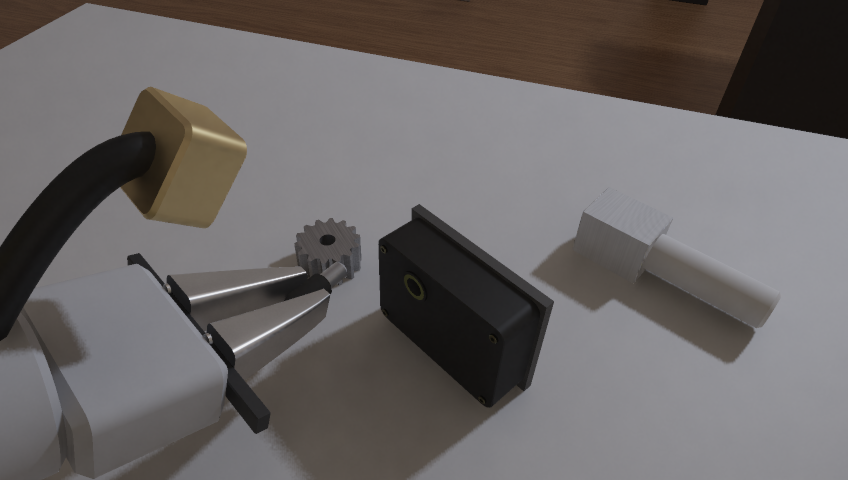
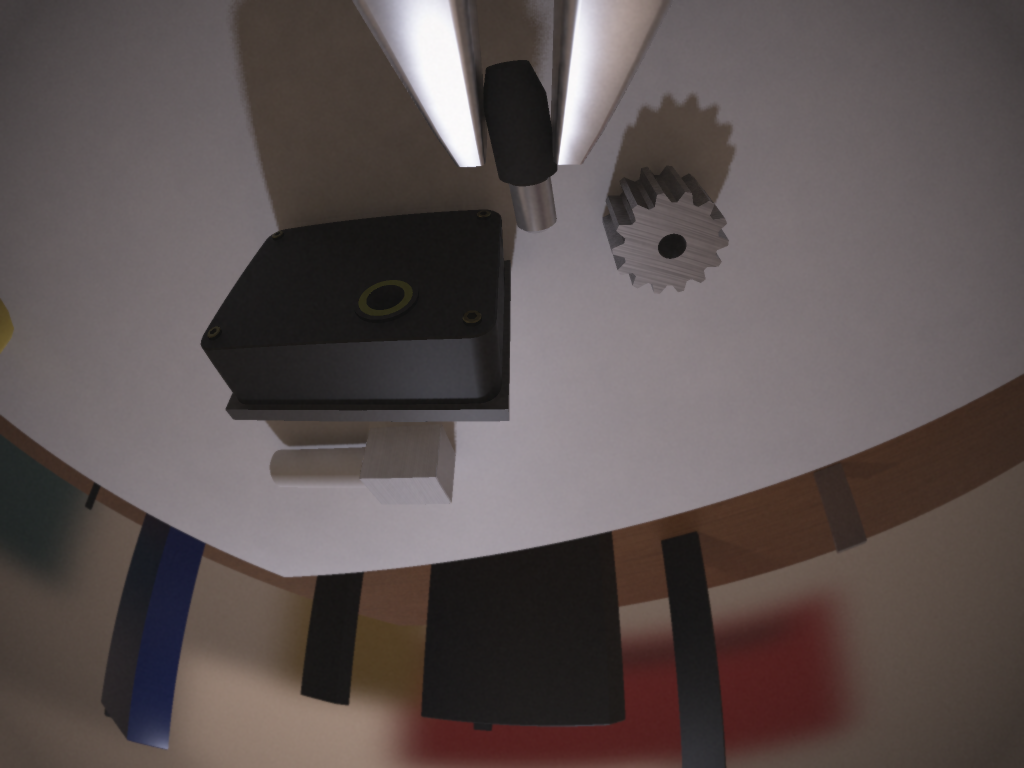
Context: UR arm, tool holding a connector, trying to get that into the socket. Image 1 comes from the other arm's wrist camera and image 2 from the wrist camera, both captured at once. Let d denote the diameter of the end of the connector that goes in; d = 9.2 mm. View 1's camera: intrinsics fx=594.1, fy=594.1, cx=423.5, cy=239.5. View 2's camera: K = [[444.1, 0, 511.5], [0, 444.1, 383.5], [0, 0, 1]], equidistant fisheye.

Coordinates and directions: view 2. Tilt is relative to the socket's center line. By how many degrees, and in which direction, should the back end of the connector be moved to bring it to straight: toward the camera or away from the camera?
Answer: 1.6°, toward the camera
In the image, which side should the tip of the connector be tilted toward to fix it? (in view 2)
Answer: Left
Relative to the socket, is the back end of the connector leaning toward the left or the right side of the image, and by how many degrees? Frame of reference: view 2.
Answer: Toward the left side, 8.3 degrees
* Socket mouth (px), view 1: x=413, y=287
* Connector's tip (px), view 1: x=342, y=268
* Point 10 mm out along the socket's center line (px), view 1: x=398, y=297
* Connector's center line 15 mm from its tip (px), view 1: x=321, y=285
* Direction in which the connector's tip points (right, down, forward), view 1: [0.62, -0.53, 0.58]
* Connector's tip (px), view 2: x=537, y=226
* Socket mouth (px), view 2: x=385, y=297
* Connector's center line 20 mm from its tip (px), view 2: x=523, y=146
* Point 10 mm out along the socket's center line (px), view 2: x=376, y=264
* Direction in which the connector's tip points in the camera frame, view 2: [0.18, 0.63, 0.75]
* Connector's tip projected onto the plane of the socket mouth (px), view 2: x=537, y=275
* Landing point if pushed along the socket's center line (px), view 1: x=364, y=254
